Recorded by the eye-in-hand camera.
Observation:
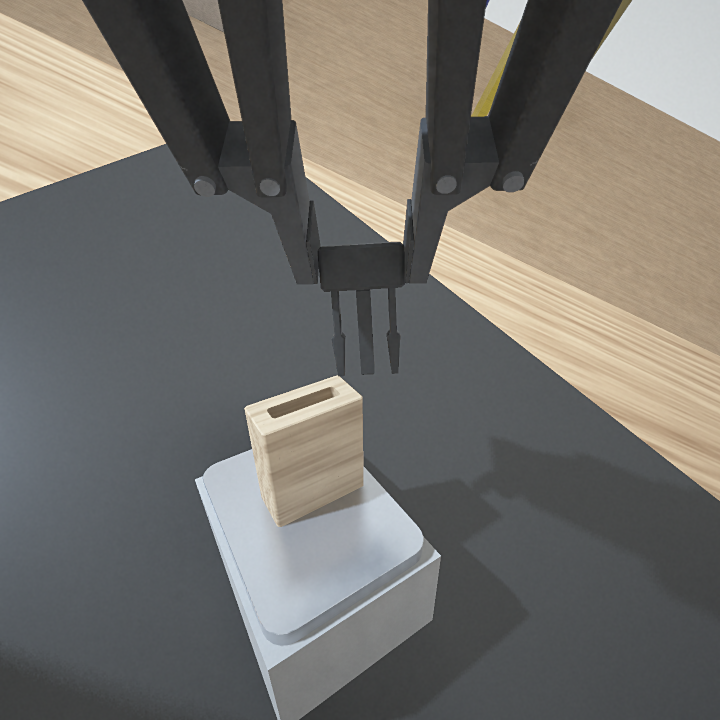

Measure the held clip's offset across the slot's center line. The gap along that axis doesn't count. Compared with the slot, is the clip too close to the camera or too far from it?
Too far
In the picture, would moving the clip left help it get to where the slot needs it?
Yes
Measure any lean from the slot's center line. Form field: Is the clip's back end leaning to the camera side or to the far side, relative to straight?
The back end leans 11° to the far side.
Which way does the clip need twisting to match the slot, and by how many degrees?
Counterclockwise, 34°
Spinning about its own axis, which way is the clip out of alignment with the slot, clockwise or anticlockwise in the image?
It's out clockwise.
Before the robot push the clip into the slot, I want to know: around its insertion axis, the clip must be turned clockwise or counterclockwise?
Counterclockwise
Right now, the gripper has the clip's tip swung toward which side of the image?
Right
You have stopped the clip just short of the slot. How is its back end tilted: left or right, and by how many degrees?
Left, 2°
